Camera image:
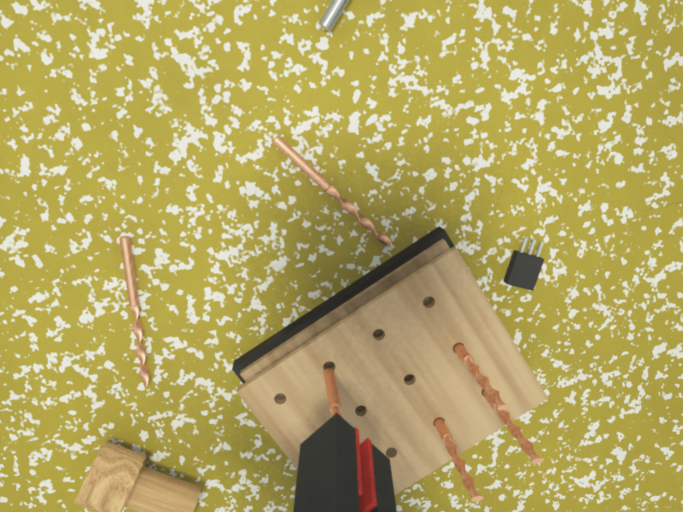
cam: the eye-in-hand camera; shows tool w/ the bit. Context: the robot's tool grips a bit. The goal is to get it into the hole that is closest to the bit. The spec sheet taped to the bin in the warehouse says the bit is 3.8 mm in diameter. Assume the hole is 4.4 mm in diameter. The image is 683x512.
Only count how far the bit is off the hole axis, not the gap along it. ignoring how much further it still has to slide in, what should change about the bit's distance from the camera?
make it closer
